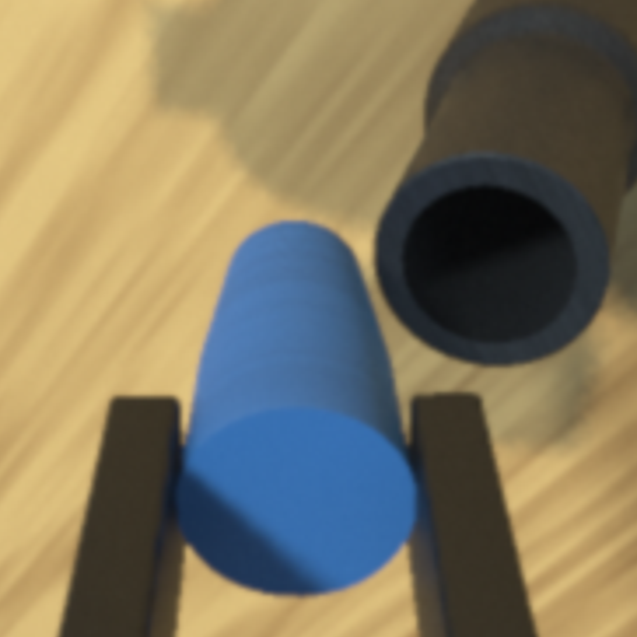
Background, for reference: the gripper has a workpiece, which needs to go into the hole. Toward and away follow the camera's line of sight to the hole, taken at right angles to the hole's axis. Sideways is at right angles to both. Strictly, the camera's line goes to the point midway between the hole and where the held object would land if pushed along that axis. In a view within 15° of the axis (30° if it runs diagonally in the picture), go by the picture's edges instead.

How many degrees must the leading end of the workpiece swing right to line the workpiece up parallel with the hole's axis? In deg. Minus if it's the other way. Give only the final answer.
16

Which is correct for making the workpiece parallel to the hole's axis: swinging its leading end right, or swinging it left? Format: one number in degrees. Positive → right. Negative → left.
16

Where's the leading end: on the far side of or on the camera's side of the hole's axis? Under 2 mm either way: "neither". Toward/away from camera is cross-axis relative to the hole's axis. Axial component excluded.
Far side

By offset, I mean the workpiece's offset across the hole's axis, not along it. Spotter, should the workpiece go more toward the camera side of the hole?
Yes

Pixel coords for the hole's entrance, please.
(487, 266)

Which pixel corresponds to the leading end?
(294, 281)

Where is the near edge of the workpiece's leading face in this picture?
(318, 223)

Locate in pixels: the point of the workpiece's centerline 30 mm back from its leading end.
(295, 450)

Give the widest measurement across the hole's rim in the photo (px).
177 px

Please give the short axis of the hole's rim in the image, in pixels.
157 px

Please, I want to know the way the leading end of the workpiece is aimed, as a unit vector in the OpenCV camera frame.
[-0.01, -0.54, 0.84]

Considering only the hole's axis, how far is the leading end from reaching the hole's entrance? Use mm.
4.7 mm

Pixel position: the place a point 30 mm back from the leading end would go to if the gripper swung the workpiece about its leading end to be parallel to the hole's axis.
(194, 440)

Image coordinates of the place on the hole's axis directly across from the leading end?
(480, 287)

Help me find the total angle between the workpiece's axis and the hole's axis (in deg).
17 degrees
